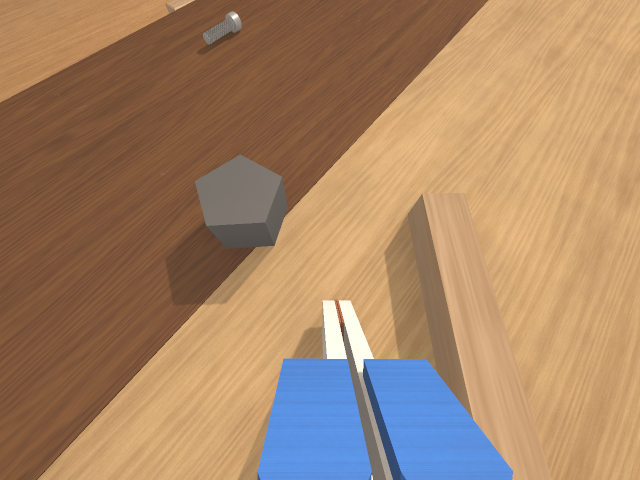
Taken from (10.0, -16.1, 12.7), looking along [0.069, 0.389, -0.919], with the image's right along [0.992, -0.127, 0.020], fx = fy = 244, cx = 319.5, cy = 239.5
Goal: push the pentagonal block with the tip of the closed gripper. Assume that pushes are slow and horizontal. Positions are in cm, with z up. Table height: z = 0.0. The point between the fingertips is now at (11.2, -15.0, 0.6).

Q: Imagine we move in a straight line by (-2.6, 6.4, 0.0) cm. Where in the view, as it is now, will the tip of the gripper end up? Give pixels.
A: (273, 206)

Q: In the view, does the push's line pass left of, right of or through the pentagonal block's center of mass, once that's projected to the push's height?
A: Right of it

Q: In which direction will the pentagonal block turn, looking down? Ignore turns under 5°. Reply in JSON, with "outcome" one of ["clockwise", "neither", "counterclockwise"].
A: {"outcome": "counterclockwise"}

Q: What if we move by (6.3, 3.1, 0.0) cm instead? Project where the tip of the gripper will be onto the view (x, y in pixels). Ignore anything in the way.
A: (441, 243)

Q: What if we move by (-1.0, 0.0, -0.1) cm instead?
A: (315, 320)
